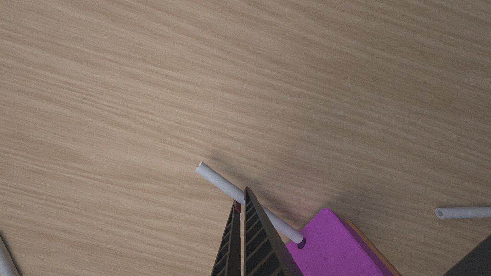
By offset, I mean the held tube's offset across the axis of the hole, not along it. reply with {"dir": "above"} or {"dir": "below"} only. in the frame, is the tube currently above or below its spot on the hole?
{"dir": "above"}
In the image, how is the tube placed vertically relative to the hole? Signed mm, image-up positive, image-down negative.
+1.4 mm
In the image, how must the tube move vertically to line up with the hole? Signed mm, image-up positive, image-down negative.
-1.4 mm
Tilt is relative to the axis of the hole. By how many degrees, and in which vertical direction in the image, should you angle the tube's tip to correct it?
2° down
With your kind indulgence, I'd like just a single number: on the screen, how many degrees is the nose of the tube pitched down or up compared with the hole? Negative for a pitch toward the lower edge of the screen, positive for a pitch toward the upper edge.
+2°
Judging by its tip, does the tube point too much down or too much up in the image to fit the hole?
up
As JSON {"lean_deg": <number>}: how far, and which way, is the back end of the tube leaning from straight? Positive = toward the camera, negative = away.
{"lean_deg": 2}
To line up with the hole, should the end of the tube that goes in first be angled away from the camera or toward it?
toward
